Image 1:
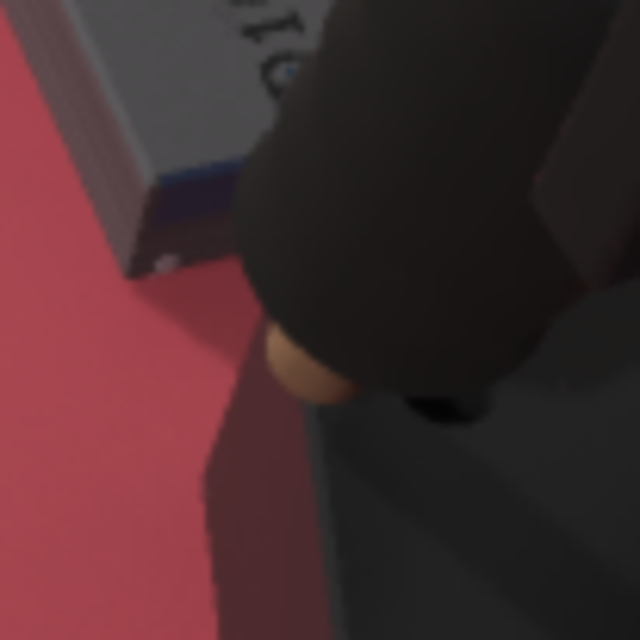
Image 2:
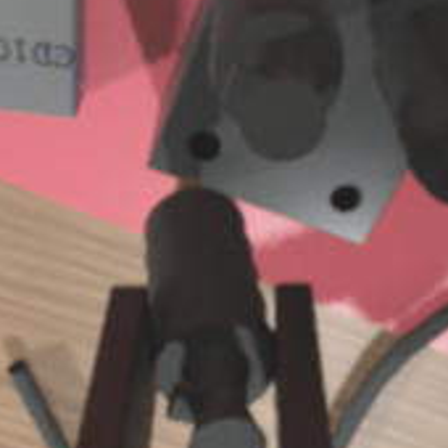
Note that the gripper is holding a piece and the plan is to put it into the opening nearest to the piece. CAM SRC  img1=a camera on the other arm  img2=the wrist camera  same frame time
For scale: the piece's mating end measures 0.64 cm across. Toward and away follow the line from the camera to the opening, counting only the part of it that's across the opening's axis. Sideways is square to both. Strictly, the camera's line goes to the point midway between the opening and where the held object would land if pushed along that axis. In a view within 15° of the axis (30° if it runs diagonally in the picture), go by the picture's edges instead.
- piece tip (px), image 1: (318,356)
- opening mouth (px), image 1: (446,378)
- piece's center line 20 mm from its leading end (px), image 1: (426,203)
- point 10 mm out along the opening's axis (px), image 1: (489,293)
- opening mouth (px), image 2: (204,146)
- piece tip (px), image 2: (189,190)
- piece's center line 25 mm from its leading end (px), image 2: (199,262)
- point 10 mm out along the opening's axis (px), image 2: (202,171)
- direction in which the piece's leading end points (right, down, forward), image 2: [-0.10, -0.56, 0.82]
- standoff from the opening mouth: 0.28 cm
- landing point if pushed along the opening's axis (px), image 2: (189,183)
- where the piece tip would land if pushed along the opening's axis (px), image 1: (308,379)
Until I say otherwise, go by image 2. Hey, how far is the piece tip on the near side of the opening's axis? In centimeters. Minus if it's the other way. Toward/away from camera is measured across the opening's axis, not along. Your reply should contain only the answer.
-0.83
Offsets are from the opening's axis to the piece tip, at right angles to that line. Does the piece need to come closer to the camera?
Yes.
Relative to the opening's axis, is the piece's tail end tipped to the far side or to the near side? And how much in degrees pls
2° to the near side
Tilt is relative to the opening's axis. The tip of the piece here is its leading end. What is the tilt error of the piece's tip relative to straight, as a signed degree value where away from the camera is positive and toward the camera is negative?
+2°
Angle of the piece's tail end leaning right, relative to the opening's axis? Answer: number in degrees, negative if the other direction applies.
+7
